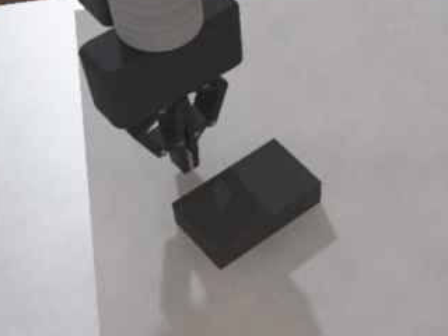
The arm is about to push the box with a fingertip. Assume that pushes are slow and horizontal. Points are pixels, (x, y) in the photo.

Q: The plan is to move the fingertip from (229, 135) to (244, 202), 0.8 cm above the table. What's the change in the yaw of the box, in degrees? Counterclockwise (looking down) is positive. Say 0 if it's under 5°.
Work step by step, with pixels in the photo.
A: In the photo, it goes mostly down.
The center of mass is at (248, 202).
The push's line passes through the center of mass.
Pushing down, through the center of mass, slides it with almost no turn.
Answer: 0
